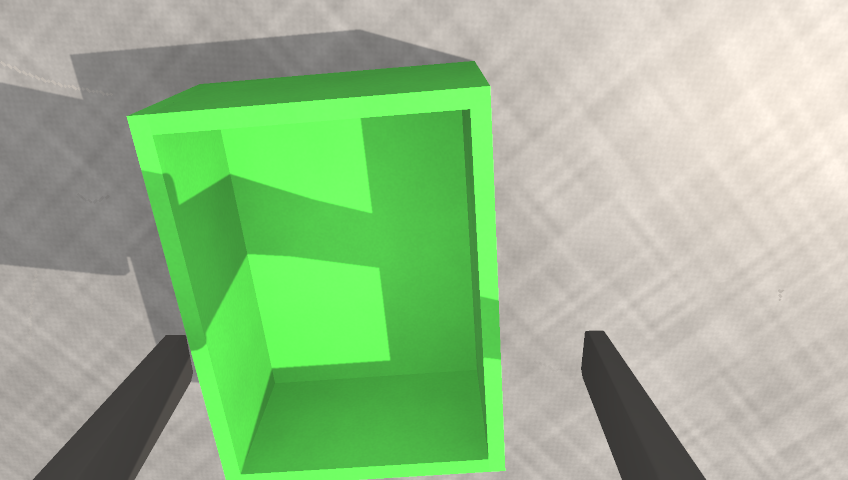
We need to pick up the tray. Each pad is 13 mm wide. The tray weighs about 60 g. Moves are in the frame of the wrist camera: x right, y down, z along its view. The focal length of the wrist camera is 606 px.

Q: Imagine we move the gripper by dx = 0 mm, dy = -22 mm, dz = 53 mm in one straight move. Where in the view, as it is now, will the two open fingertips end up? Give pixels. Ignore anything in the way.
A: (255, 250) and (538, 247)

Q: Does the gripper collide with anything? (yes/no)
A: yes
